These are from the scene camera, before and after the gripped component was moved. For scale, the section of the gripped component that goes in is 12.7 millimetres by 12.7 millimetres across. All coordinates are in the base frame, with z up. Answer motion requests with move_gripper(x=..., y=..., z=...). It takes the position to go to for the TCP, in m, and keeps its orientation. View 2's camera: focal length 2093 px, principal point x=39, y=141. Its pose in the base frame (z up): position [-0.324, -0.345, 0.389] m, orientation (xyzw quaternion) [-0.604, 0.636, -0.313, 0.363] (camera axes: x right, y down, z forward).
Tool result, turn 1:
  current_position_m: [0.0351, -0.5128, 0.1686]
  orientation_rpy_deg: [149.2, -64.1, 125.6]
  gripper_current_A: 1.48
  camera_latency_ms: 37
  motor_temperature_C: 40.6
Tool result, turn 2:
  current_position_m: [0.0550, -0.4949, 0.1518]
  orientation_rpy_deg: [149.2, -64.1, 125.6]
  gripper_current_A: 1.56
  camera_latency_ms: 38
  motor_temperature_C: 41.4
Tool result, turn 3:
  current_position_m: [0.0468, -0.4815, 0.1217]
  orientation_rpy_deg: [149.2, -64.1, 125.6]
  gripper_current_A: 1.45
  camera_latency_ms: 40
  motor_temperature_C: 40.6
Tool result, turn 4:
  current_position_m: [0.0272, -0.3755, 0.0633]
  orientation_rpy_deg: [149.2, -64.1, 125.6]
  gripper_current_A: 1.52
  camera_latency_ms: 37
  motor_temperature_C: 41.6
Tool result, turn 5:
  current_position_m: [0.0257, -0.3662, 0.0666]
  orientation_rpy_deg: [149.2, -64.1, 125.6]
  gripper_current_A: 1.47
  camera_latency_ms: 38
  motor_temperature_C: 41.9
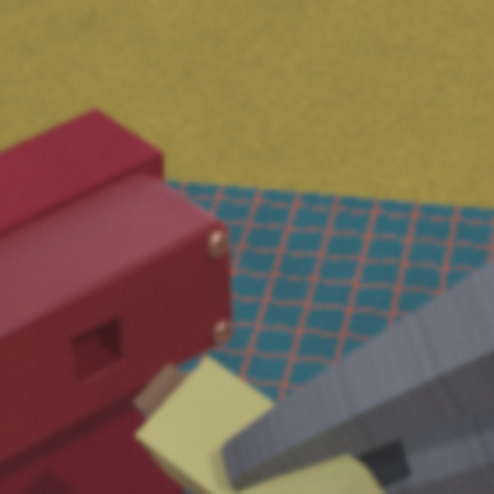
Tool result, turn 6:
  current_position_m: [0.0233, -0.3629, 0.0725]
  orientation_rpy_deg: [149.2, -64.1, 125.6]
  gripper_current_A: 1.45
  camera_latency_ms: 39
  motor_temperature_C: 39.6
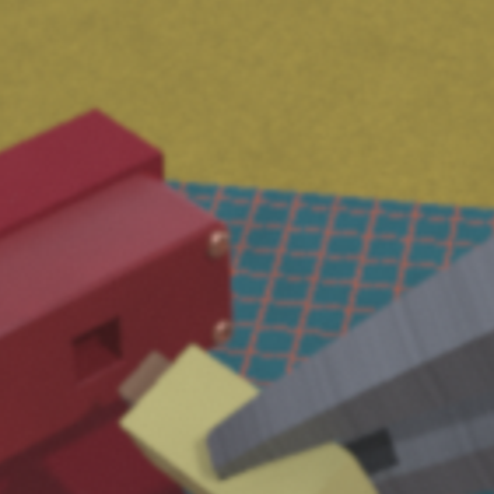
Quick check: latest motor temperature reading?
39.6 C

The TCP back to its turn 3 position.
move_gripper(x=0.0468, y=-0.4815, z=0.1217)
